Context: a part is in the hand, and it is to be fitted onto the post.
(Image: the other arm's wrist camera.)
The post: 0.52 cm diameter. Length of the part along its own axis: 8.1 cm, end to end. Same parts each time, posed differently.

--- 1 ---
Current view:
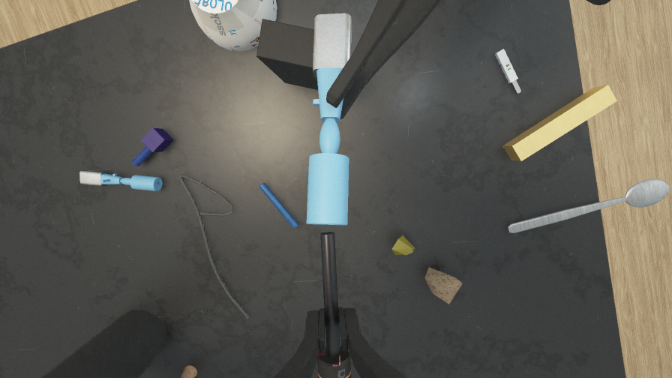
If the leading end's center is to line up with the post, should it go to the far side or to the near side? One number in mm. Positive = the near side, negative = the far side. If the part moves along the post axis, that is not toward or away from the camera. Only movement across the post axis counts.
0.0
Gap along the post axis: 3.1 mm

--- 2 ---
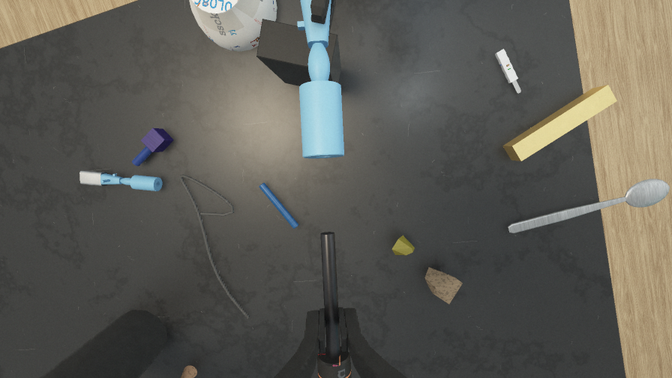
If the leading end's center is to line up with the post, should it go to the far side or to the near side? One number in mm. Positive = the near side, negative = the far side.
0.0
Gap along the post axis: 27.7 mm

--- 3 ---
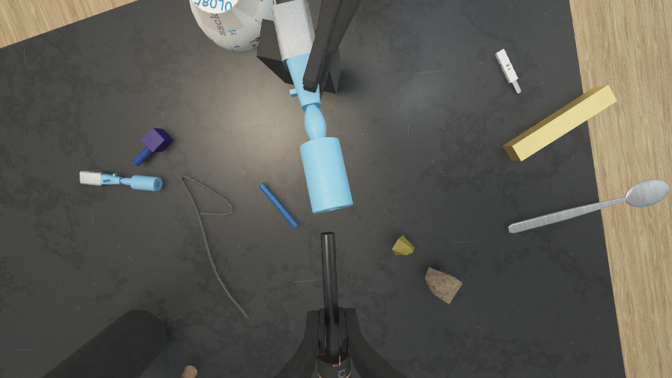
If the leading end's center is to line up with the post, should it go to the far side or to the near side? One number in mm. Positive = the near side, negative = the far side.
-0.2
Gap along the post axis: 8.6 mm

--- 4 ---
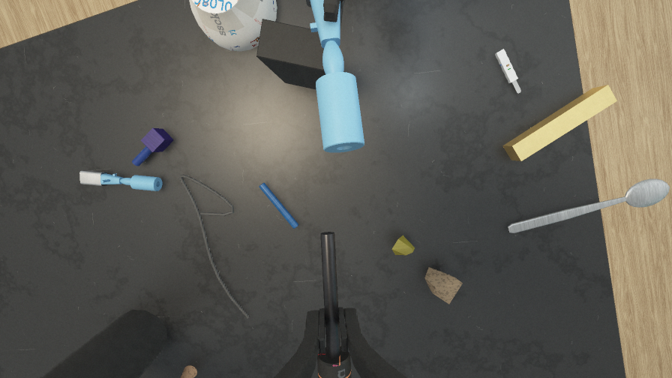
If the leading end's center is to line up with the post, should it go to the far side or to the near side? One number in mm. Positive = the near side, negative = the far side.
-0.1
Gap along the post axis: 30.5 mm

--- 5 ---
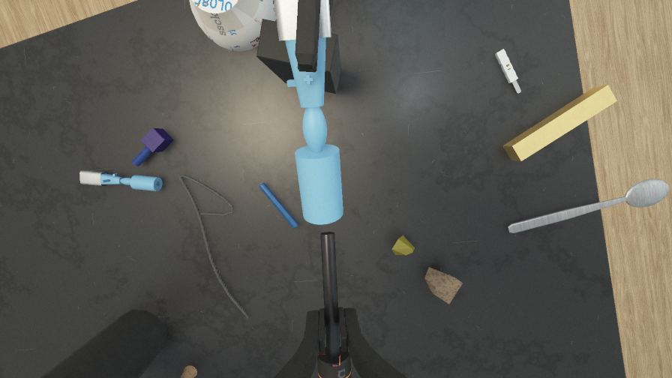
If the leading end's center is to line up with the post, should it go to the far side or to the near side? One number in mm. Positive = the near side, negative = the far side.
2.9
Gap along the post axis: 6.7 mm

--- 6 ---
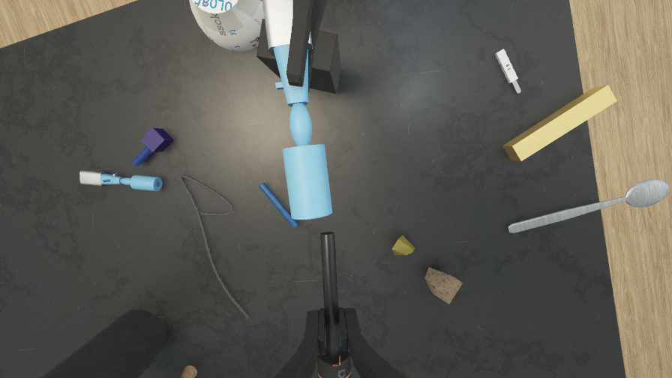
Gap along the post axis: 6.8 mm

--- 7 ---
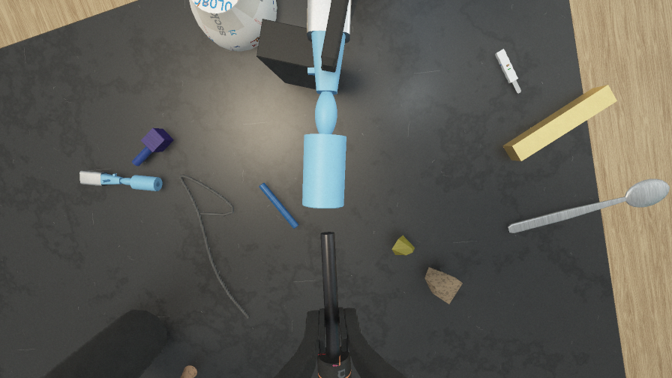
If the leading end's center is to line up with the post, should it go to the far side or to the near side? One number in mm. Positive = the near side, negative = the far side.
-0.5
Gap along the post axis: 10.2 mm

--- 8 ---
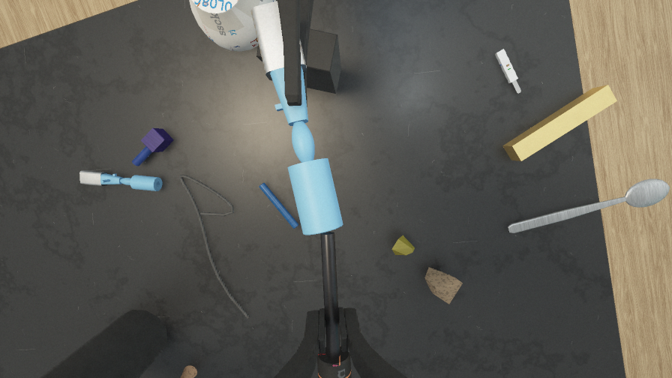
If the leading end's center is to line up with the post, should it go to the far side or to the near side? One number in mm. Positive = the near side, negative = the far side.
0.3
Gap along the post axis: 1.4 mm
